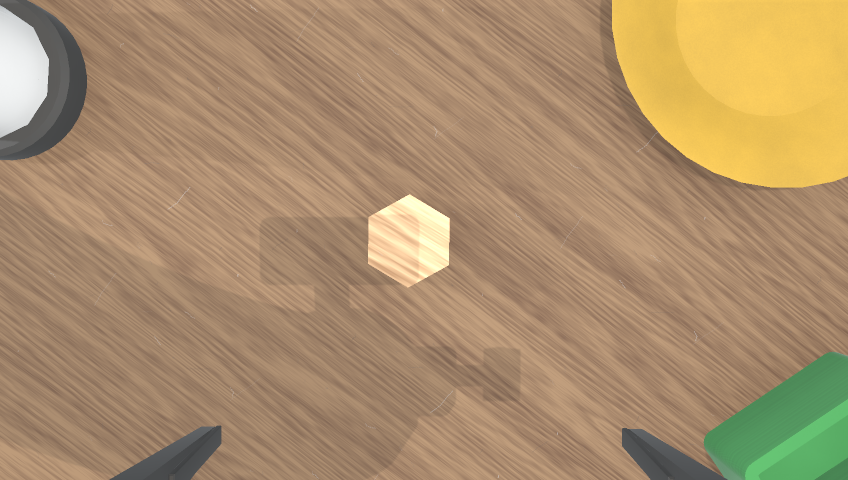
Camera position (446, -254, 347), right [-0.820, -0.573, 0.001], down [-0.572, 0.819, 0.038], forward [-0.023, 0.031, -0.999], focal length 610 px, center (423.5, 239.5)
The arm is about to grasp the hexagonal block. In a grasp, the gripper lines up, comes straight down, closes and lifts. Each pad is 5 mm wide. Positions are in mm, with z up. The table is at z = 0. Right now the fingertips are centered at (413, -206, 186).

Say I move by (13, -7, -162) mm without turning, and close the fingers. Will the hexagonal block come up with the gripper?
No.

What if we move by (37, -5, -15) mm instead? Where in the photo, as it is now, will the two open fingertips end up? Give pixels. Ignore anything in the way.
(145, 329) and (513, 331)

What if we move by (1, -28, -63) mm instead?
(318, 309) and (607, 311)

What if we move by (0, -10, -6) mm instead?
(249, 397) and (635, 400)

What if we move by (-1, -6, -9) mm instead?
(248, 407) and (627, 409)

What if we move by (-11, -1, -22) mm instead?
(277, 428) and (628, 430)
